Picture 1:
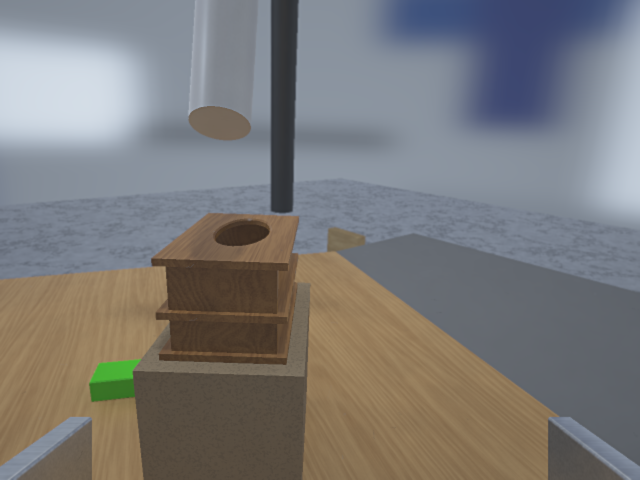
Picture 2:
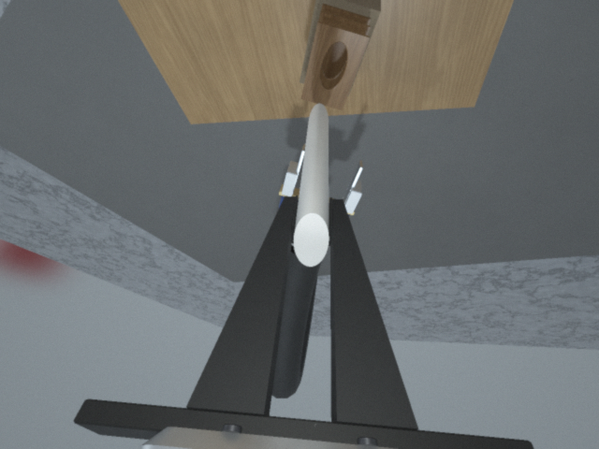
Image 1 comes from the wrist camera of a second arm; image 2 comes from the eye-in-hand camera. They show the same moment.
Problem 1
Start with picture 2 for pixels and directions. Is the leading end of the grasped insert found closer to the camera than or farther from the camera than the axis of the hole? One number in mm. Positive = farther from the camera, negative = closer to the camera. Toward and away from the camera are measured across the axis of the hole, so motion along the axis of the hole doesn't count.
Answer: 30.6
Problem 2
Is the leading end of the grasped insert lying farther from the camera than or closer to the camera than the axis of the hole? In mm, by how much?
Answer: 30.6 mm farther
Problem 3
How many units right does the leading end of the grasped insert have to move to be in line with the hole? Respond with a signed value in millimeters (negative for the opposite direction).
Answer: 4.0
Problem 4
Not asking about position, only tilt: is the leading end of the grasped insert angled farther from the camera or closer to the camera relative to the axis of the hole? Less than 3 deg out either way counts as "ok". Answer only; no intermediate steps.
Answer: farther
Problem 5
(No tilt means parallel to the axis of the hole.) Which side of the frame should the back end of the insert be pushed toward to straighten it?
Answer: Left
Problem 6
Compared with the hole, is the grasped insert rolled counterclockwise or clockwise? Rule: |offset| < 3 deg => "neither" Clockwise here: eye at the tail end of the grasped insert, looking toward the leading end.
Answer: counterclockwise
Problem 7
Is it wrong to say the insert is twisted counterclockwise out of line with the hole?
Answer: No
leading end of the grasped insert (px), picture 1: (220, 125)
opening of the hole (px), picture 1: (243, 230)
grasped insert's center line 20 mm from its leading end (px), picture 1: (224, 58)
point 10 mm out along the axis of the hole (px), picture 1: (243, 205)
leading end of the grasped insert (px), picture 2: (318, 126)
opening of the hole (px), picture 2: (333, 68)
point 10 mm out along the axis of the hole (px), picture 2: (332, 74)
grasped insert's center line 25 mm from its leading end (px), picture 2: (317, 138)
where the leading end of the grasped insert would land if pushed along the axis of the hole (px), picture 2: (323, 99)
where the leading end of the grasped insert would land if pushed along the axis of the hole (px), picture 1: (224, 254)
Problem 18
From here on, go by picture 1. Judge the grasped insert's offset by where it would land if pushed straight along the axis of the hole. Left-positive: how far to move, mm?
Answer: -7.0 mm
